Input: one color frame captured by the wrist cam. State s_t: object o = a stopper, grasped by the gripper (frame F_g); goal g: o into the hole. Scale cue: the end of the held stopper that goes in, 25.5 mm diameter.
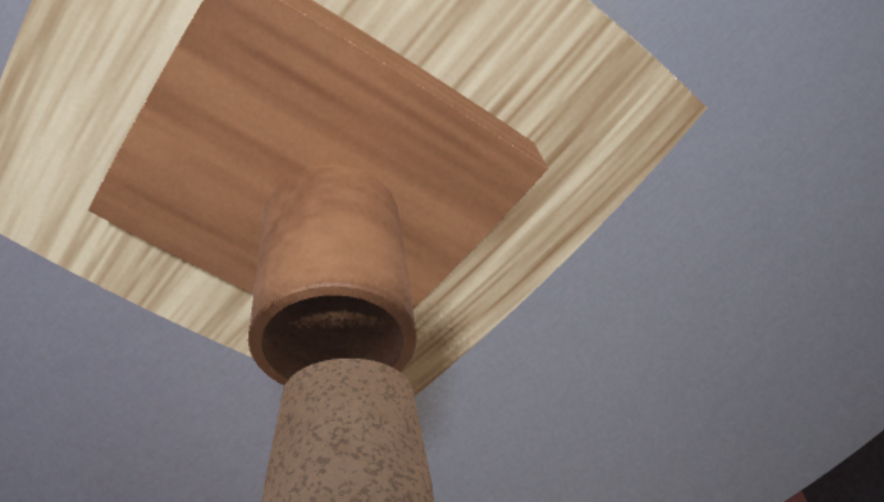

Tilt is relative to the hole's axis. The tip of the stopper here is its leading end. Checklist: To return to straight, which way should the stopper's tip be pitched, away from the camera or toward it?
The tip should be pitched 2° away from the camera.
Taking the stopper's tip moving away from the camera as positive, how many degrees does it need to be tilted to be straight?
2°
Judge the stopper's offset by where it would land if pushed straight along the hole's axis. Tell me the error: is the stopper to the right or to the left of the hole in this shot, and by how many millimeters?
To the right, 2.5 millimeters
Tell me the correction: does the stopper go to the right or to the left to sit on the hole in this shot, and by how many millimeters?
To the left, 2.5 millimeters
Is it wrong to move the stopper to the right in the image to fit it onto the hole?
Yes
